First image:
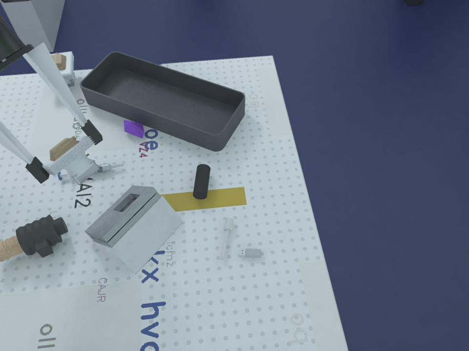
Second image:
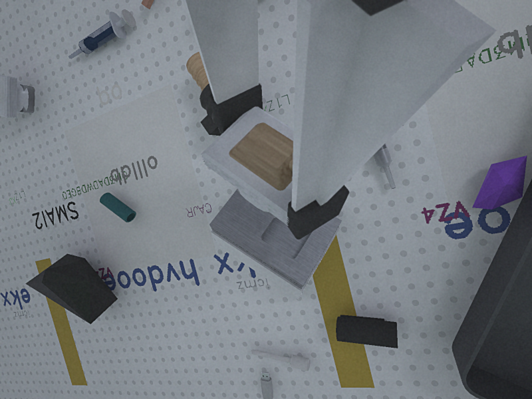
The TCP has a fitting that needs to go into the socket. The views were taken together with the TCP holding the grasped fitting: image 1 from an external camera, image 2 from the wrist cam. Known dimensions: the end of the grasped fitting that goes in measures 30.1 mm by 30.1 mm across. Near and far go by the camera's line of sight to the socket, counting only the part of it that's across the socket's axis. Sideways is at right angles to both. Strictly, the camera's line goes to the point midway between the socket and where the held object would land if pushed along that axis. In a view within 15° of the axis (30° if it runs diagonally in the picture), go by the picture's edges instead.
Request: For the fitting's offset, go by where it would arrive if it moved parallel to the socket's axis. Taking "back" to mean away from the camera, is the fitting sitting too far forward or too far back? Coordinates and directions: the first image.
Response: too far forward
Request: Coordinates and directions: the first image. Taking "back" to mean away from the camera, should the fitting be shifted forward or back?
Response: back
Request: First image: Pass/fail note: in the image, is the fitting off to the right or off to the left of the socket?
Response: Off to the left
